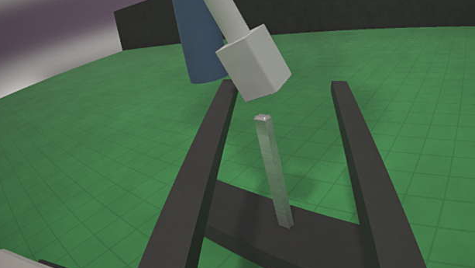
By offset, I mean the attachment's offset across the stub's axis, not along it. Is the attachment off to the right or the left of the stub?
It's off to the right.
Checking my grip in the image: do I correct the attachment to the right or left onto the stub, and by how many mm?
Left, 4.6 mm
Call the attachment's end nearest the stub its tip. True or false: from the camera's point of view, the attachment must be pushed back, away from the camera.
False
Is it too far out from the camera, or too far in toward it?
Too far out from the camera, 11.1 mm.
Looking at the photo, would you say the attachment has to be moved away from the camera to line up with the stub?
No
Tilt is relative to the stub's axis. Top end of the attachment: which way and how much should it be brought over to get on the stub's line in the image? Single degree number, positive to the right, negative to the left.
19°
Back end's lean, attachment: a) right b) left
b
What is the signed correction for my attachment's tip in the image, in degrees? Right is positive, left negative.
-19°
